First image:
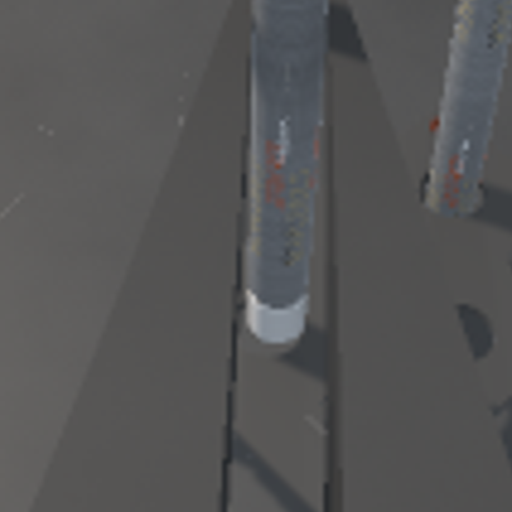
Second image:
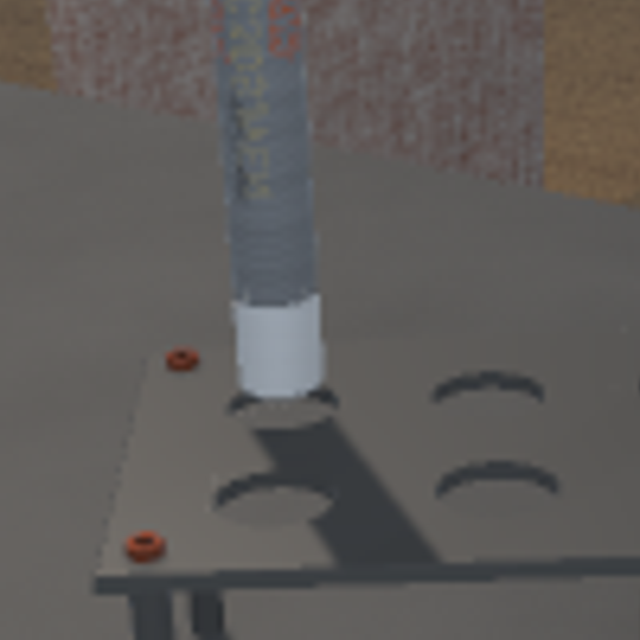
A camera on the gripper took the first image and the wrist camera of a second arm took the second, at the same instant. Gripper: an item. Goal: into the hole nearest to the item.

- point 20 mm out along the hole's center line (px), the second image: (272, 259)
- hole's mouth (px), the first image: (266, 325)
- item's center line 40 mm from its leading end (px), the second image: (260, 76)
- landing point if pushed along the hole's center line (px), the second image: (283, 413)
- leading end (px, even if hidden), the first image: (276, 322)
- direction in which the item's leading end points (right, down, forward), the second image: [0.09, 0.86, 0.51]
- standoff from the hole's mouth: 3.7 mm
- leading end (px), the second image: (282, 386)

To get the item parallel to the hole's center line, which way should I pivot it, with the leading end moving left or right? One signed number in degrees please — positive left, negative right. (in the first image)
0
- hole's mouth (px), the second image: (283, 405)

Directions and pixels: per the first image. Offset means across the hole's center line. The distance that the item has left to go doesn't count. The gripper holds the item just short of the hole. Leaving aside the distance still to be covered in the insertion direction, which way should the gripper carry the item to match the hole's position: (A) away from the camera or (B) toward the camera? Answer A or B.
A

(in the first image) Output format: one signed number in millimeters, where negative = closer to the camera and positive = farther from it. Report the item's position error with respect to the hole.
-1.7
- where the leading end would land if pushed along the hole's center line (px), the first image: (276, 332)

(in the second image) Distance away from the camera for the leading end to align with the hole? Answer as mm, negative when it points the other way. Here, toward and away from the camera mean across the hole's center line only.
+2.5

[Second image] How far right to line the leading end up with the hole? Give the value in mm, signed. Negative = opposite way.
0.0
